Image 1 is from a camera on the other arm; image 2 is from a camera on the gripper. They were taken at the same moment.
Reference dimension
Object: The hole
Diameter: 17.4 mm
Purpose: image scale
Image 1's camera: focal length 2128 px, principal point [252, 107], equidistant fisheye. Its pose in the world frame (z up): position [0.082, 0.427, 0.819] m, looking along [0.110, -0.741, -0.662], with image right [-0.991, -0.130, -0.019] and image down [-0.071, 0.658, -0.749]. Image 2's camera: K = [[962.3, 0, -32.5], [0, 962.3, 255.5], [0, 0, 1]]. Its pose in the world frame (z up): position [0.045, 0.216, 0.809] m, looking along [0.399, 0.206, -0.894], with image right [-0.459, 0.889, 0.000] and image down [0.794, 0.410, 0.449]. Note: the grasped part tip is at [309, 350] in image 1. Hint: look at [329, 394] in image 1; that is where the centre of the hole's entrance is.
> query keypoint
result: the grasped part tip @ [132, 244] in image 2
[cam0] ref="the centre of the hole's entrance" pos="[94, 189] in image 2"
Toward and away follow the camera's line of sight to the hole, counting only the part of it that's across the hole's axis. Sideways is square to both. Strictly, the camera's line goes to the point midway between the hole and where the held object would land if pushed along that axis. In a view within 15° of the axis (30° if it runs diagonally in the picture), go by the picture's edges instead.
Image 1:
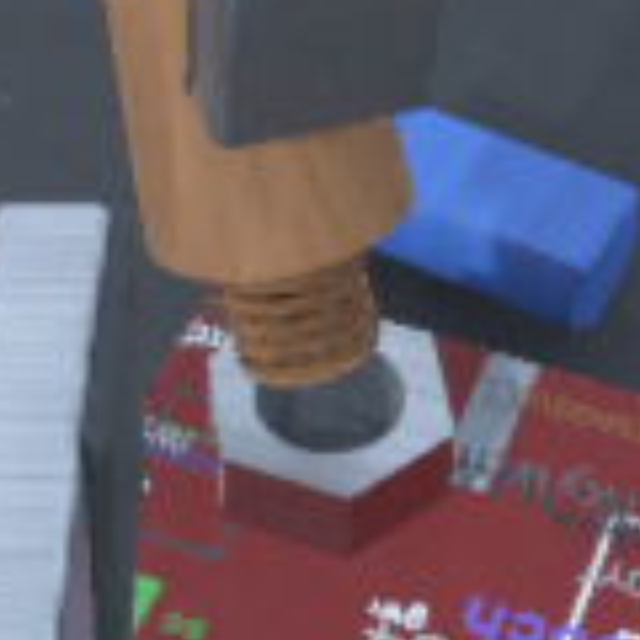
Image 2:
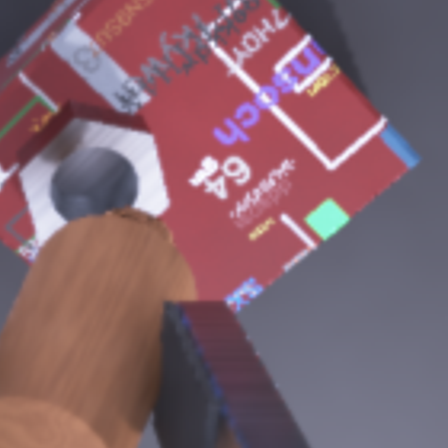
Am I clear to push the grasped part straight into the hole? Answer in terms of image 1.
Not yet. Swing the grasped part's tail end 11° right and 18° towards the camera, pivoting on its tip. Move the grasped part 2.2 mm right and 6.7 mm away from the camera. Then push it straight in.
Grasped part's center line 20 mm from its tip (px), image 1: [272, 182]
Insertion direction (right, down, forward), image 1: [0.02, 0.75, 0.66]
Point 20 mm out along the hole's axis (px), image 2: [107, 233]
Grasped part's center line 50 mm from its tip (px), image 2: [57, 411]
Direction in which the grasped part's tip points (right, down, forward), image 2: [0.35, -0.48, 0.81]
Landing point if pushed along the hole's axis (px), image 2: [120, 210]
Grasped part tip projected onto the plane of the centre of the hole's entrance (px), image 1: [309, 440]
